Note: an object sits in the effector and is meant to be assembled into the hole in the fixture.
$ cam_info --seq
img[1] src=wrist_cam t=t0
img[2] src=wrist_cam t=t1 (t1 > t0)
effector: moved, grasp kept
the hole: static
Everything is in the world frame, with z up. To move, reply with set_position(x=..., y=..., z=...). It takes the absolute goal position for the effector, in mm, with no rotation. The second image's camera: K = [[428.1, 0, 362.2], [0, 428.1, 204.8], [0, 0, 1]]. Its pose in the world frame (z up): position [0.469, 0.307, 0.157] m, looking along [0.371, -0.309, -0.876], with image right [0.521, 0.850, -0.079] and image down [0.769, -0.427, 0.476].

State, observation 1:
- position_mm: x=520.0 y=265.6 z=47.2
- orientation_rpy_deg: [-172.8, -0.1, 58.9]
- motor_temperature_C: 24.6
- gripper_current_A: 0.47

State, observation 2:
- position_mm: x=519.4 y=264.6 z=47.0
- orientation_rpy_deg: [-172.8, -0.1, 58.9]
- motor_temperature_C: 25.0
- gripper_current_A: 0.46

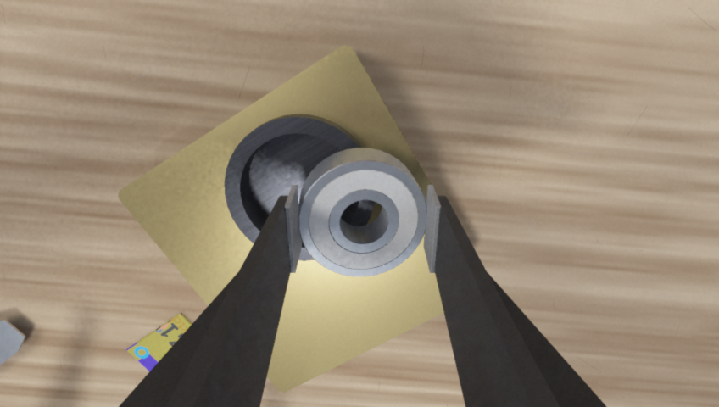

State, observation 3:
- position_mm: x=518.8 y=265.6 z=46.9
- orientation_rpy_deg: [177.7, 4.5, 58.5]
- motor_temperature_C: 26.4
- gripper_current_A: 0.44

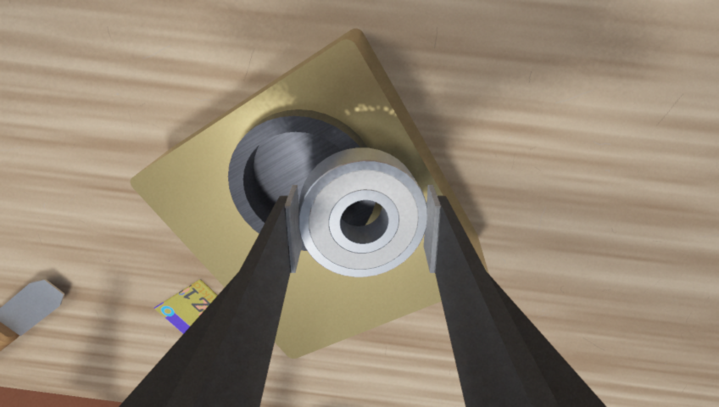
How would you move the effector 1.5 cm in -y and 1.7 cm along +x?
set_position(x=535.8, y=250.6, z=46.9)
